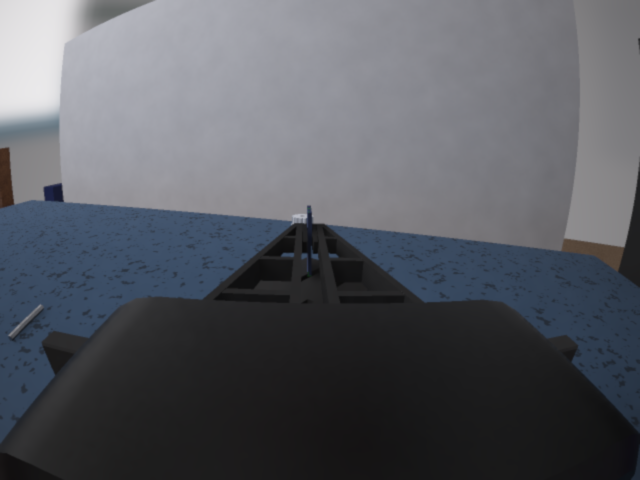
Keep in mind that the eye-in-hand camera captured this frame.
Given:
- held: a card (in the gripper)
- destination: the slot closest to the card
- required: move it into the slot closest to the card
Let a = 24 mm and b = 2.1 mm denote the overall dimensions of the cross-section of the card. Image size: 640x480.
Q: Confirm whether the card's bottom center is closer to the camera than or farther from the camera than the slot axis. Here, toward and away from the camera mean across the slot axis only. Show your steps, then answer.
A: Bottom at (309, 268), slot at (312, 273)
Gap along the axis ≈ 0.8 mm
Pushed straight in, it lands at (309, 270)
Its miss has a component of 3.6 px farther from the camera
Scale that way ≈ 0.74 px/mm
Offset = 3.6 / 0.74 = 4.9 mm
=> Farther
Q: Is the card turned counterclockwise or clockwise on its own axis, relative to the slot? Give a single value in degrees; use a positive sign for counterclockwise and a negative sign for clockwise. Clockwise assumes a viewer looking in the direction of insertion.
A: 38
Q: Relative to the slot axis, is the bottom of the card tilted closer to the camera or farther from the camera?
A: Closer
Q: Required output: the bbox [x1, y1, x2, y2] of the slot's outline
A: [293, 265, 328, 282]
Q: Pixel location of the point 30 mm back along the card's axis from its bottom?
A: (309, 212)
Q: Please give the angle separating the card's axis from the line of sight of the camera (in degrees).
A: 71 degrees
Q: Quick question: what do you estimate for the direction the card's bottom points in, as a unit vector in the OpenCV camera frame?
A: [-0.01, 0.97, 0.25]
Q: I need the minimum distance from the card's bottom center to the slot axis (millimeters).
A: 5.1 mm
